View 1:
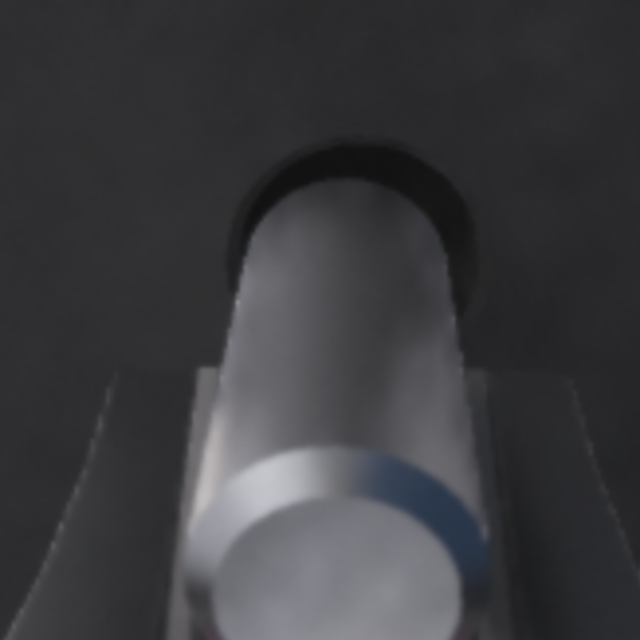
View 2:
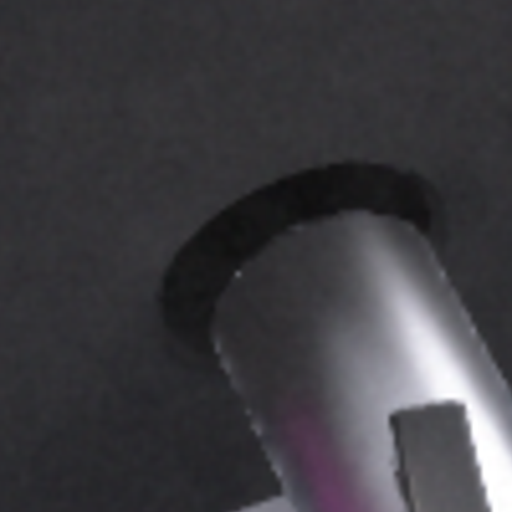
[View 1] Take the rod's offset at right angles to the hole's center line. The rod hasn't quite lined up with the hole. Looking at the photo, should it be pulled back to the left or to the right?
It should be pulled back to the right.

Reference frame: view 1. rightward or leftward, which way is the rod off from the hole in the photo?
leftward
